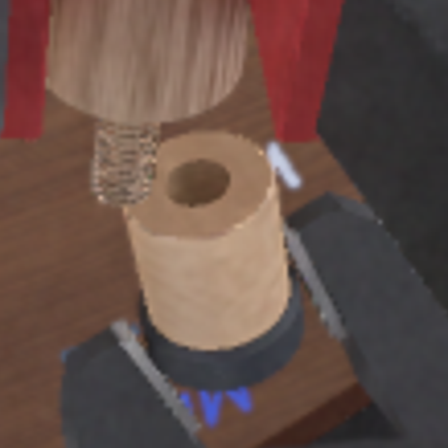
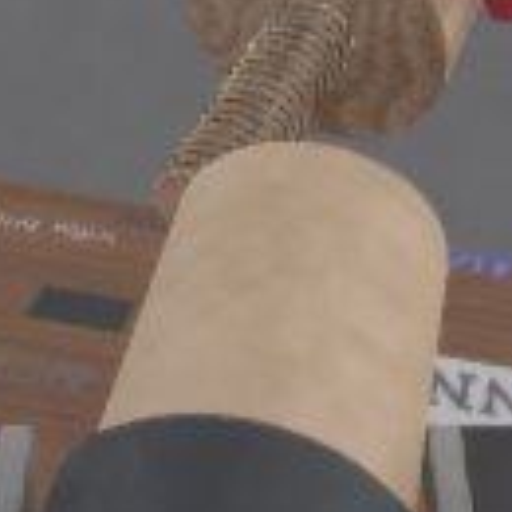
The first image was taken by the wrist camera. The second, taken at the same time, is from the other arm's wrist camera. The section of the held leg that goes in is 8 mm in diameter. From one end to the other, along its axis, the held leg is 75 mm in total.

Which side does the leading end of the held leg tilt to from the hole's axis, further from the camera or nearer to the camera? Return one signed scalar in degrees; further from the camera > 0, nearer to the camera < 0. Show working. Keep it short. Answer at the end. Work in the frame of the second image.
Leading end at [196, 211]
20 mm back along its center line: [298, 52]
If it were straight, that would be at [249, 57]
The difference has a component of 22.5 px nearer to the camera
At about 8.99 px/mm, that's 22.5 / 8.99 = 2.5 mm
Its back end leans asin(2.5 / 20) = 7° that way, so its leading end points further from the camera
Answer: +7

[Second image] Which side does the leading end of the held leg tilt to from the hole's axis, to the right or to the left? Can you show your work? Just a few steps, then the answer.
Leading end at [196, 211]
20 mm back along its center line: [298, 52]
If it were straight, that would be at [249, 57]
The difference has a component of 46.1 px to the right
At about 11.41 px/mm, that's 46.1 / 11.41 = 4.0 mm
Its back end leans asin(4.0 / 20) = 12° that way, so its leading end points to the left
Answer: Left

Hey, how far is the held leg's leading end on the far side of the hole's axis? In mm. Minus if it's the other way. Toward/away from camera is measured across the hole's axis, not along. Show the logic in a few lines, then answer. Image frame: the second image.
The second image: leading end at [196, 211], hole at [310, 242]
The first image: leading end at [121, 186], hole at [197, 182]
Let g be the gap along the axis, d the offset away from the second image's camera, and s the offset to the right in the second image
s ≈ -8.9 mm
In the second image it looks 0.2 mm out along the axis: 0.71 g - 0.7 d - 0.04 s = 0.2
In the first image it looks 1.4 mm out along the axis: 0.69 g + 0.63 d + 0.36 s = 1.4
Solving: g = 3.4 mm, d = 3.6 mm
Answer: +3.6
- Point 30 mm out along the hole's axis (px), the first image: [164, 11]
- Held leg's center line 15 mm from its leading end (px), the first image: [131, 102]
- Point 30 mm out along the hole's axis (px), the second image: [366, 10]
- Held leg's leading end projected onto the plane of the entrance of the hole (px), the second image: [186, 240]
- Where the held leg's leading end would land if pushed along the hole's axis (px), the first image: [125, 203]

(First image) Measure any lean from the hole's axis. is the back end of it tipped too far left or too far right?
right

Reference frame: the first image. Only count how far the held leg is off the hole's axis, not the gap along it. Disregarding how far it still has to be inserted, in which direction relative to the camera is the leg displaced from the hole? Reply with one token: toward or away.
toward

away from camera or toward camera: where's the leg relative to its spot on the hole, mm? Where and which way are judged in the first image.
toward camera, 0.9 mm
